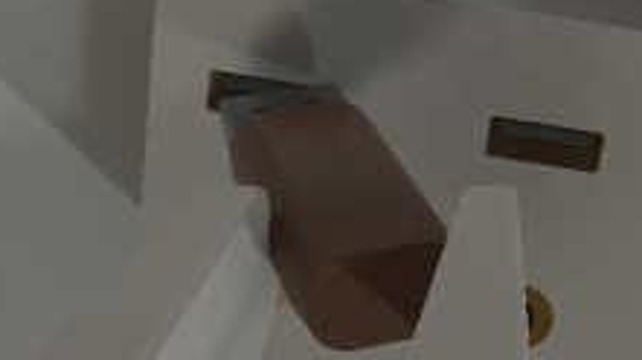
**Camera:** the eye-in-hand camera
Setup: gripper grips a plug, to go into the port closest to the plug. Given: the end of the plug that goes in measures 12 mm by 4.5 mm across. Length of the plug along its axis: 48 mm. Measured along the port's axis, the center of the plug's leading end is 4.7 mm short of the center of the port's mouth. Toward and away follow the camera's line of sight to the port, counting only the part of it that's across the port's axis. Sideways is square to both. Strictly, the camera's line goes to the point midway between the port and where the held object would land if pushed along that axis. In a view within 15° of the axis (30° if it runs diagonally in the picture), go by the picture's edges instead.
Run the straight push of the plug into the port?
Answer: Not yet. Swing the plug's back end 16.0 degrees to the left and 14.8 degrees away from the viewer, pivoting on its tip. Roll it 11.2 degrees clockwise, as seen from its back end. Shift the plug 1.7 mm to the left and 1.9 mm away from the viewer. Then guide it straight in.
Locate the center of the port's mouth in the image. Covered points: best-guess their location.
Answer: (266, 99)
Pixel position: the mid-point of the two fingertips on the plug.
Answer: (371, 240)
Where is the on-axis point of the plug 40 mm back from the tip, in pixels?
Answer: (364, 257)
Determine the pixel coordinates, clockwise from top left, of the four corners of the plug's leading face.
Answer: (218, 98), (335, 81), (339, 122), (223, 139)
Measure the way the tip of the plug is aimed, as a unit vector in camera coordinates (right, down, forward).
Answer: [-0.38, -0.33, 0.86]
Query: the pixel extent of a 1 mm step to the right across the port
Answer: 9.7
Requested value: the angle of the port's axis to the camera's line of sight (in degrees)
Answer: 27.8 degrees
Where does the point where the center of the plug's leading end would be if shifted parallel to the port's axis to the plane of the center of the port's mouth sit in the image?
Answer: (287, 91)
